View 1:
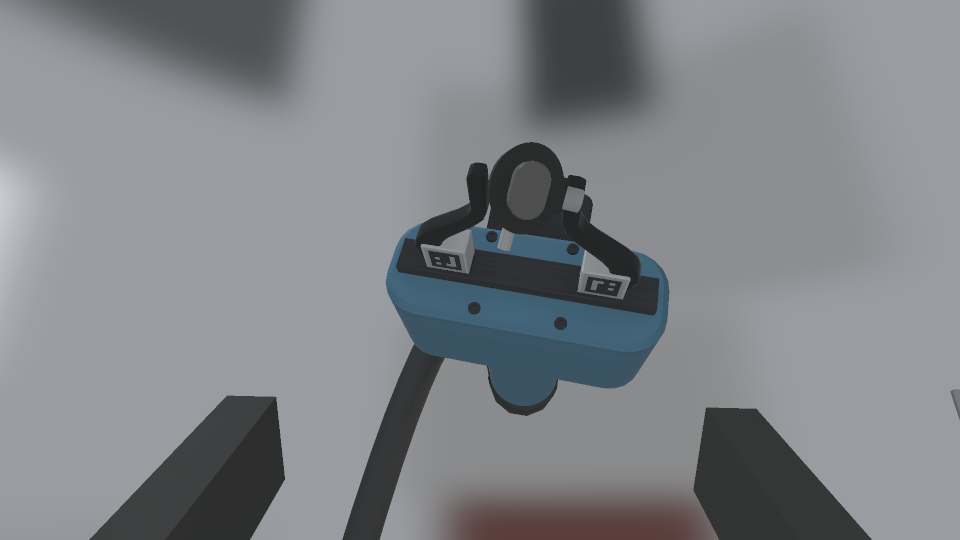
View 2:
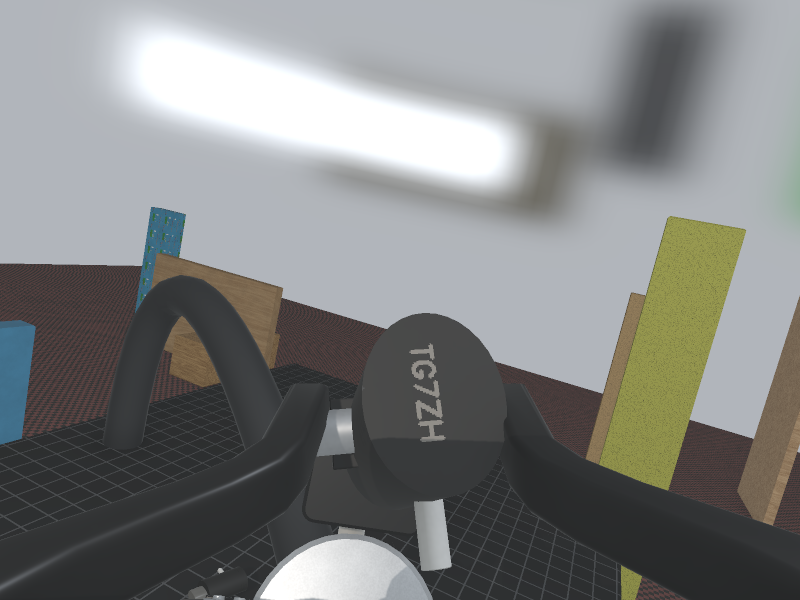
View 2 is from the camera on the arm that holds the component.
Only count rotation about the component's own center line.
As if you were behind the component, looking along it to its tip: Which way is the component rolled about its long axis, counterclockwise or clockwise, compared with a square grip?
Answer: counterclockwise

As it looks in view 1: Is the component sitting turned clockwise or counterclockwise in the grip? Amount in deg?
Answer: clockwise, 7°

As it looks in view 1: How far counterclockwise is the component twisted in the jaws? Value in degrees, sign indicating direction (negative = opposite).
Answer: -7
